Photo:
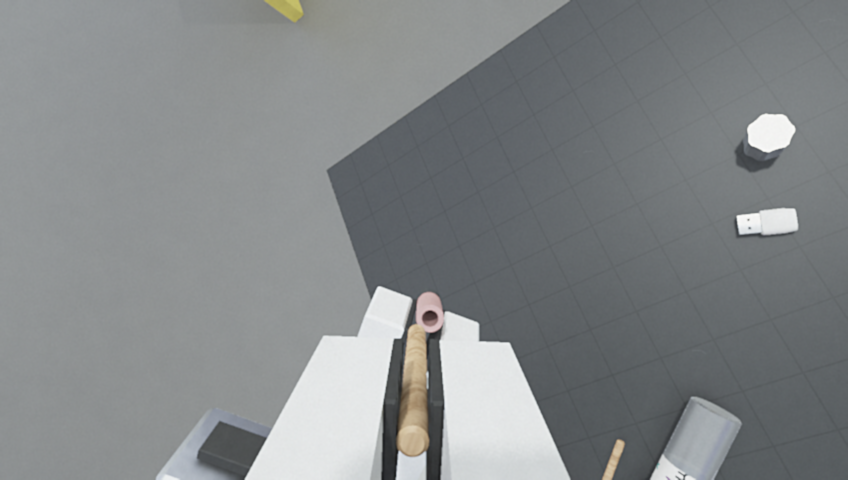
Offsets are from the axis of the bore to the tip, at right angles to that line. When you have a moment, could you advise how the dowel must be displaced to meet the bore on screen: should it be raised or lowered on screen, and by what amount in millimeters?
Raised, 2.1 mm
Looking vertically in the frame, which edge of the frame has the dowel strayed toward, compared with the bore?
The bottom edge
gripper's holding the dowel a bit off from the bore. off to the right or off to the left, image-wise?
to the left
